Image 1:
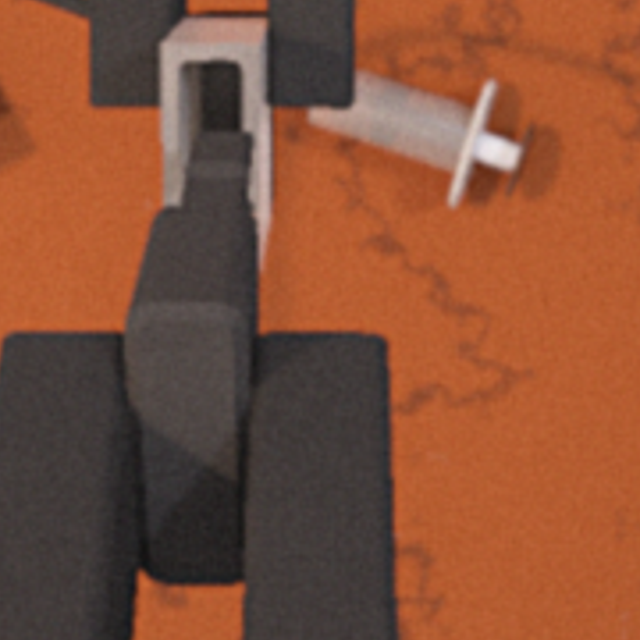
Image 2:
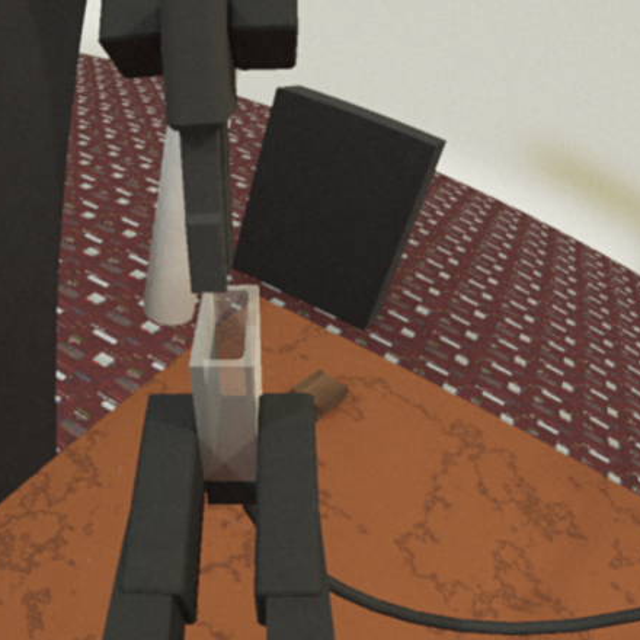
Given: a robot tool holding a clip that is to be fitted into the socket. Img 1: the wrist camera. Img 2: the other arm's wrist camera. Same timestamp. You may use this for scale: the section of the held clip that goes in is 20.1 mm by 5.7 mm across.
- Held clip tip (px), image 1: x=226, y=217
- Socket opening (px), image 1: x=211, y=160
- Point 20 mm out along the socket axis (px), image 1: x=192, y=204
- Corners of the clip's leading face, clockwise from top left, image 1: x=195, y=131, x=253, y=131, x=255, y=299, x=200, y=299
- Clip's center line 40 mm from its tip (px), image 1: x=195, y=421
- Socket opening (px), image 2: x=226, y=321
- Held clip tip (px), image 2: x=214, y=272
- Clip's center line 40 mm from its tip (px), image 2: x=201, y=31
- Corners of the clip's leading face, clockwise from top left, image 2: x=203, y=256, x=234, y=255, x=227, y=292, x=190, y=293
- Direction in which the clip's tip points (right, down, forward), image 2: [0.02, 0.84, 0.53]
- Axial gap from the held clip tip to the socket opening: 7.1 mm
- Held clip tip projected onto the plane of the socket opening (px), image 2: x=217, y=308
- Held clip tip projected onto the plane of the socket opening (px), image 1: x=231, y=201
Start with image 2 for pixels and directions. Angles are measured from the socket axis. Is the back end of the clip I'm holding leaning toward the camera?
No.
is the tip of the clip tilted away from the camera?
no
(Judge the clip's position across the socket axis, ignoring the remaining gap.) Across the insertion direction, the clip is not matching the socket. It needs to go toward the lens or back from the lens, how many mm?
Toward the lens, 4.5 mm.
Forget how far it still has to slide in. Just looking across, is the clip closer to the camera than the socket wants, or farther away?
farther away
